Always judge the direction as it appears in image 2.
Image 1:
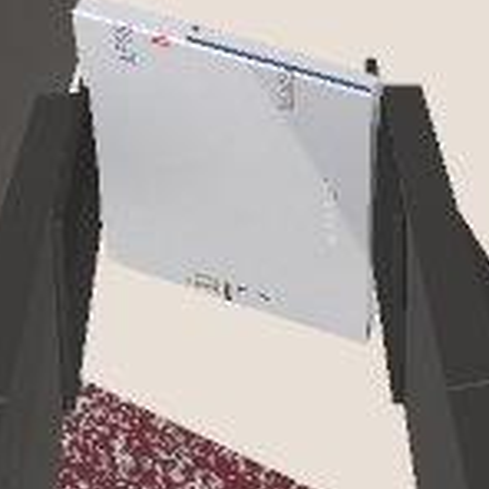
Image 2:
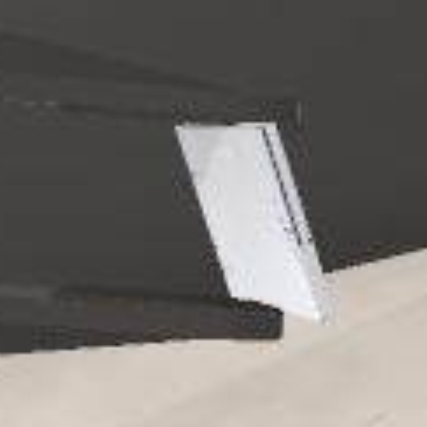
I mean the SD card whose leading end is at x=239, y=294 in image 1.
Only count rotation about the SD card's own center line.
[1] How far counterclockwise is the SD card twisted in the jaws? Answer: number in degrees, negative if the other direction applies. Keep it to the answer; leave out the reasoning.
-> 23
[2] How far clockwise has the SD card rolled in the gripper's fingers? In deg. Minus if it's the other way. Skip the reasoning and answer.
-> -23
